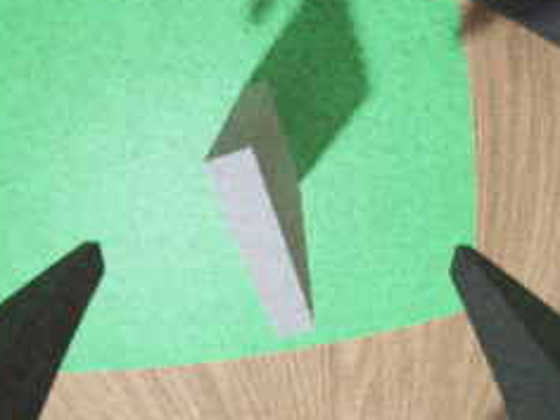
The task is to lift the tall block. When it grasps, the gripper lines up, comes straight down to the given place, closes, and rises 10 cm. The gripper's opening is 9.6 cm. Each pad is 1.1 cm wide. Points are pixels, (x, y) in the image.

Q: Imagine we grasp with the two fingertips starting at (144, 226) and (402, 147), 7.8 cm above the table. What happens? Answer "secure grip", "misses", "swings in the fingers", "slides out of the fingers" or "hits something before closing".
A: secure grip
